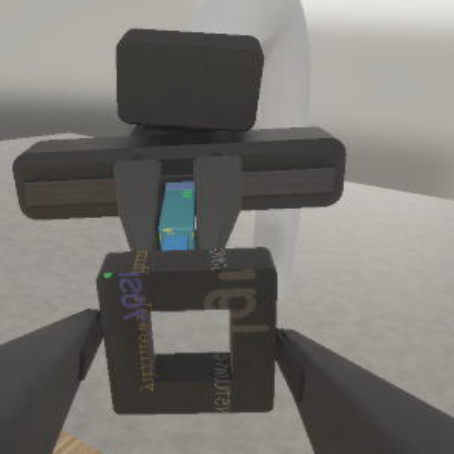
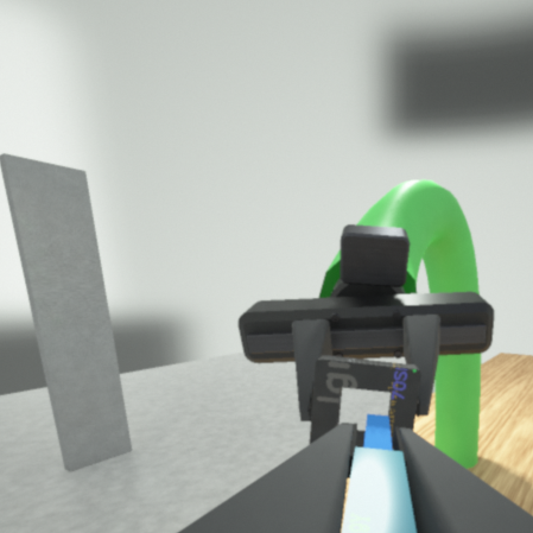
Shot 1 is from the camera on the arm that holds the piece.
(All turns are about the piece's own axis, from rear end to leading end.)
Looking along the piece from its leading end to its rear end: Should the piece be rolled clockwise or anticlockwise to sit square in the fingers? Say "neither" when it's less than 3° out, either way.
Anticlockwise
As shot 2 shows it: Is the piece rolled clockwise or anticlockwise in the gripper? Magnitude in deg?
9° clockwise
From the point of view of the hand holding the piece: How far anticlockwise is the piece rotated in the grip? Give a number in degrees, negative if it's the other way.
9
